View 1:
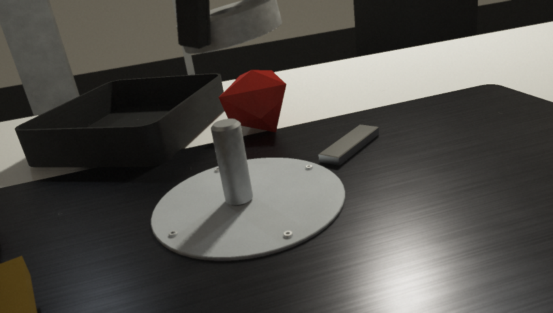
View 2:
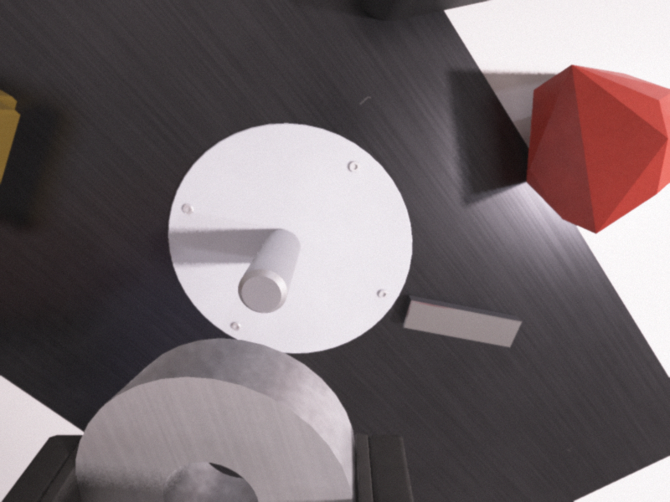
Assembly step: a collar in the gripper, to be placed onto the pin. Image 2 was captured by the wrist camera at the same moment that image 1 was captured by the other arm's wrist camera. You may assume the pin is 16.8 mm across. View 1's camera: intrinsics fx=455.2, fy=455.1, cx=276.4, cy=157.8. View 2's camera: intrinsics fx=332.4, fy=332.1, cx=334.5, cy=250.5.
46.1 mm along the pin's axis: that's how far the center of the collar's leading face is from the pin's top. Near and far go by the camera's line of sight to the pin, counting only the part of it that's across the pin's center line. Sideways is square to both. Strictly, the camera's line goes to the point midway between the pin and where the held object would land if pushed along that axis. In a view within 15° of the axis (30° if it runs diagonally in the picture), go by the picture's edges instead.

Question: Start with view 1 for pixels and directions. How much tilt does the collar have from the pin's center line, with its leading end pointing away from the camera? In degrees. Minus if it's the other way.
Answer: 1
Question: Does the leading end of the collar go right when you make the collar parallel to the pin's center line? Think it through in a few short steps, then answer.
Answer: Leading end at (233, 36)
10 mm back along its center line: (227, 16)
If it were straight, that would be at (230, 16)
The difference has a component of 2.8 px left
At about 2.01 px/mm, that's 2.8 / 2.01 = 1.4 mm
Its rear end leans asin(1.4 / 10) = 8° that way, so its leading end points right
So: No
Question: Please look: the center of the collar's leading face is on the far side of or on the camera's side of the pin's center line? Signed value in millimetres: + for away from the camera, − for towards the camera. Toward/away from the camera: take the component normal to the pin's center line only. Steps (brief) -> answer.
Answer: View 1: leading end at (233, 36), pin at (225, 122)
View 2: leading end at (237, 444), pin at (261, 294)
Let g be the gap along the axis, d the offset away from view 1's camera, and s the offset to the right in view 1
s ≈ 12.4 mm
In view 1 it looks 42.3 mm out along the axis: 0.95 g + 0.32 d - 0.01 s = 42.3
In view 2 it looks 31.7 mm out along the axis: 0.5 g - 0.74 d + 0.45 s = 31.7
Solving: g = 46.1 mm, d = -4.2 mm
So: -4.2
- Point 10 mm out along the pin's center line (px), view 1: (221, 105)
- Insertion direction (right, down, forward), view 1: [0.13, 0.90, 0.41]
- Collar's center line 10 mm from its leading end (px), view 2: (217, 487)
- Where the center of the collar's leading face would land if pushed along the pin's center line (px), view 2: (274, 326)
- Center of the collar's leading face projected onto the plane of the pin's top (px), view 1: (247, 121)
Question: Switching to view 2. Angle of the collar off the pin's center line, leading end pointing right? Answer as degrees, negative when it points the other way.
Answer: 7
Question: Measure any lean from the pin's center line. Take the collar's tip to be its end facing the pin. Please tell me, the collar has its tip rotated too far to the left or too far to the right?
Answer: Too far to the right.
